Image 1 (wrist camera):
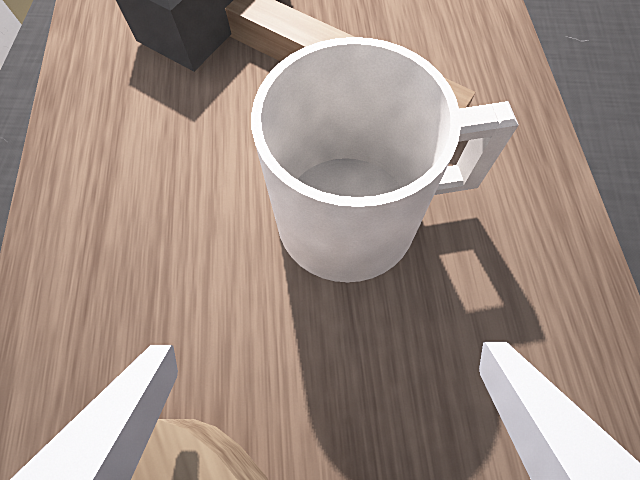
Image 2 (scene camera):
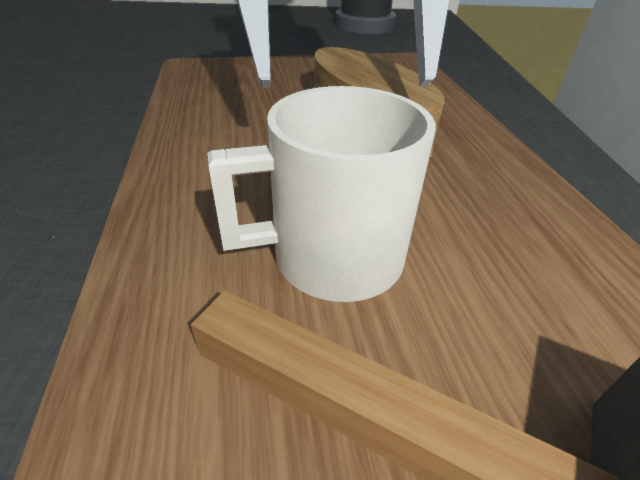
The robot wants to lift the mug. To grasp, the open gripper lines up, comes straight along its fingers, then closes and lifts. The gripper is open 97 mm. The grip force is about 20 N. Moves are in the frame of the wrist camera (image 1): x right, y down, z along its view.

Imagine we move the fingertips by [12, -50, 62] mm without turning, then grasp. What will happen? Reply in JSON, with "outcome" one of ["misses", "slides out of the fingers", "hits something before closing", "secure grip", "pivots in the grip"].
{"outcome": "secure grip"}

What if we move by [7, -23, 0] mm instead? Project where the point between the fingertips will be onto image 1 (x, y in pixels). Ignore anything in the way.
[350, 283]

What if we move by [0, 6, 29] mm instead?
[326, 351]

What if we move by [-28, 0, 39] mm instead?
[257, 331]

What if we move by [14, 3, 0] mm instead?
[370, 368]

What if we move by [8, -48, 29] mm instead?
[345, 211]

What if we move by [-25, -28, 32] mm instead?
[263, 262]

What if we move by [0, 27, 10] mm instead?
[327, 428]

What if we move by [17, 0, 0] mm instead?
[380, 357]
